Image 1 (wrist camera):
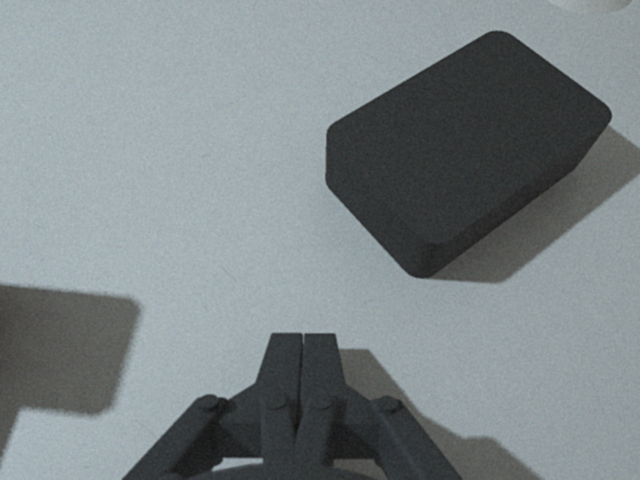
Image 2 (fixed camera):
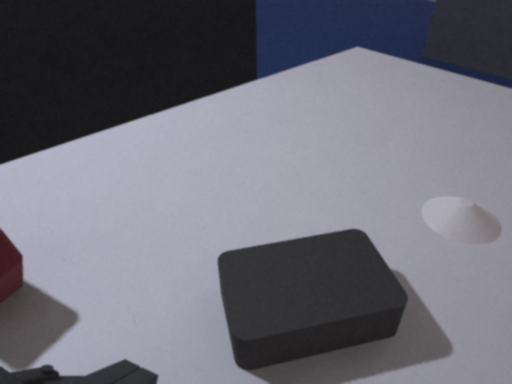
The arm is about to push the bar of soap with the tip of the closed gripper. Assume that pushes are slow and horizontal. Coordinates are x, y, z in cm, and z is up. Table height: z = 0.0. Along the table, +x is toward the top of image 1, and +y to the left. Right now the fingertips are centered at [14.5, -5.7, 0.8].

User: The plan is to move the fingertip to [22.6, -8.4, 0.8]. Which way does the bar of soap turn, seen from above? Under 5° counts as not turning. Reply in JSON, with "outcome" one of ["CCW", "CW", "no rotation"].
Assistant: {"outcome": "CW"}
